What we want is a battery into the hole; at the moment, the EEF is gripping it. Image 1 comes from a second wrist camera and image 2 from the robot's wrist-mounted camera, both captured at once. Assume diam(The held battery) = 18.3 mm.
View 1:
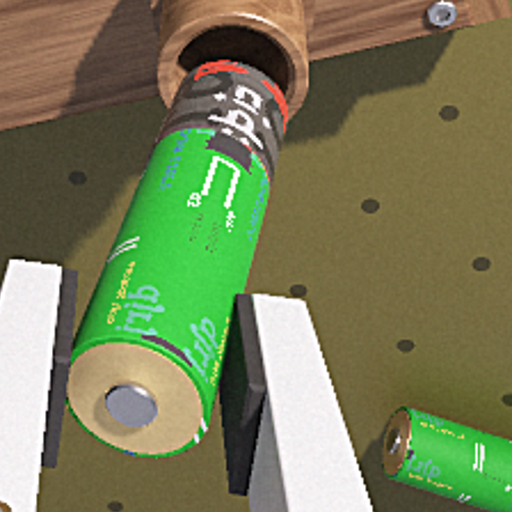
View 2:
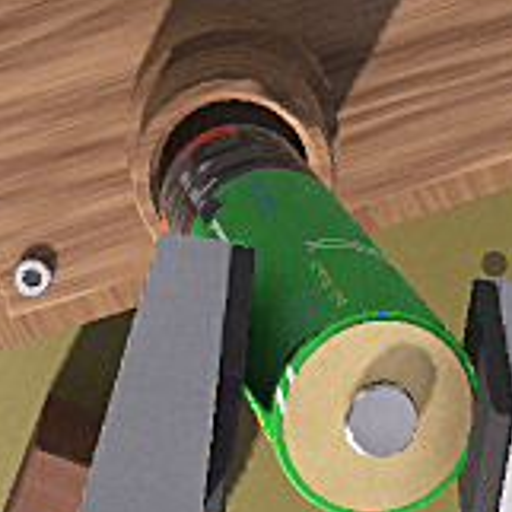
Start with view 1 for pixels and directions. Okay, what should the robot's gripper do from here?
Tilt the battery's tail end 10° to the right, pivoting on its leading end. Then slide it straight in.
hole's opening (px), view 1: x=231, y=79
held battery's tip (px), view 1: x=231, y=110
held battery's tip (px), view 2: x=235, y=198
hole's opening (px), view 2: x=233, y=177
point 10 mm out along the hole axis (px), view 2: x=235, y=197
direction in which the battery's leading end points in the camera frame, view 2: [-0.17, -0.06, 0.98]
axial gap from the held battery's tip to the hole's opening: 9.4 mm
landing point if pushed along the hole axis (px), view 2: x=234, y=179
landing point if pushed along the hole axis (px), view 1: x=231, y=77
